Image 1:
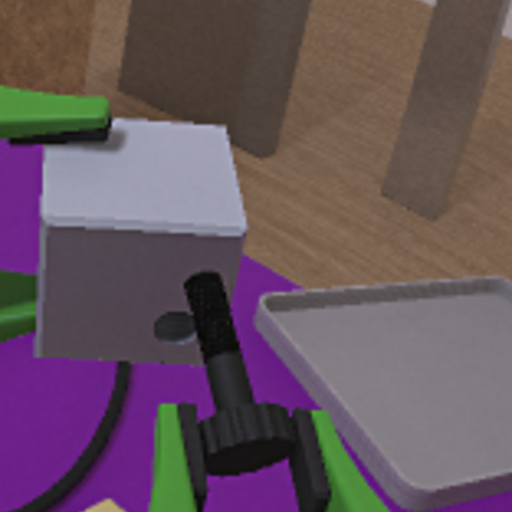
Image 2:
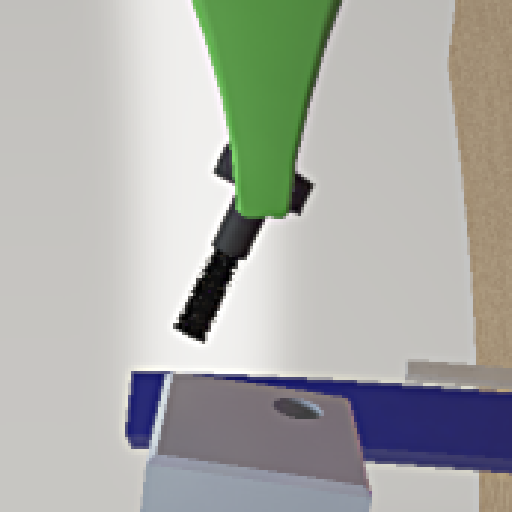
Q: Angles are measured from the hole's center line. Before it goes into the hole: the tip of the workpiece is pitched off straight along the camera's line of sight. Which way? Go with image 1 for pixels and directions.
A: Toward the lens
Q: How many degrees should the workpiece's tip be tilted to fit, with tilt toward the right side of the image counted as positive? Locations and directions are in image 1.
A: 7°
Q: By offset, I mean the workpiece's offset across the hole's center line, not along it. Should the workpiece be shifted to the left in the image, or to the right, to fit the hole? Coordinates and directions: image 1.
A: It should be shifted to the left.
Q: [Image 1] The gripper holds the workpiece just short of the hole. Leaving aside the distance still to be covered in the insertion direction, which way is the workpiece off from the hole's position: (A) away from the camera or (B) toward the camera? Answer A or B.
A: B
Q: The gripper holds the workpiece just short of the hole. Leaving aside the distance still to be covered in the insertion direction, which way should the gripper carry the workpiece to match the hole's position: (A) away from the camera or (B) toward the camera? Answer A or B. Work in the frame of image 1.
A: A
